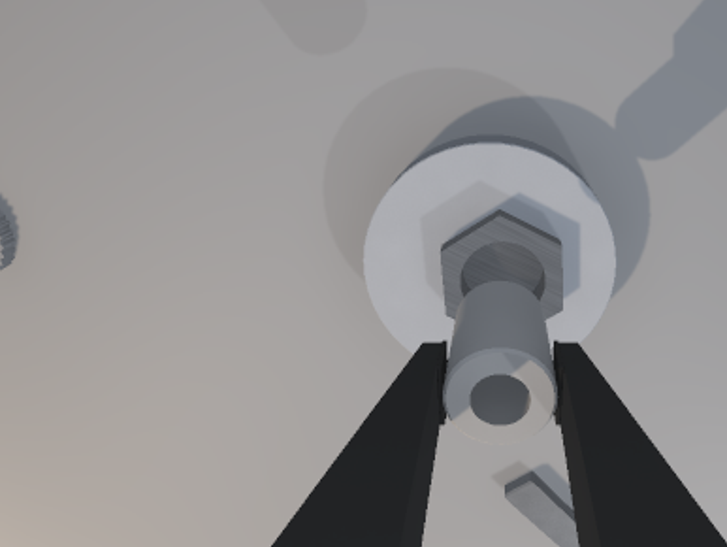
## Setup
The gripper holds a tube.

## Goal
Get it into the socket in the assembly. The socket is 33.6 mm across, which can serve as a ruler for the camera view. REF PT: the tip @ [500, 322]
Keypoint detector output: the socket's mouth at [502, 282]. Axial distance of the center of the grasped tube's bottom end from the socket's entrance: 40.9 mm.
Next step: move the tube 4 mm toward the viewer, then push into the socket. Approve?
No. That move goes the wrong way. Swing the tube's back end 3° away from the viewer, pivoting on its tip. Shift the tube 4 mm away from the viewer. Then push it straight in.
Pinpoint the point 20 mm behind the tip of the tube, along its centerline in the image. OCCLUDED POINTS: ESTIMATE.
[500, 351]
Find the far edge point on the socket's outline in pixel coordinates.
[503, 320]
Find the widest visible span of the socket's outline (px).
85
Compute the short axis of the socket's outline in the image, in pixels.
78
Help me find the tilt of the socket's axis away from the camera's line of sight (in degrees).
23
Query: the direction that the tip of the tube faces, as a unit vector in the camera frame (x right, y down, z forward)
[0.00, -0.32, 0.95]
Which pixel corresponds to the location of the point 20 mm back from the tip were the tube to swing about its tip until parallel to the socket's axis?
[500, 354]
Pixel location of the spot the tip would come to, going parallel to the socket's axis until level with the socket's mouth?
[499, 273]
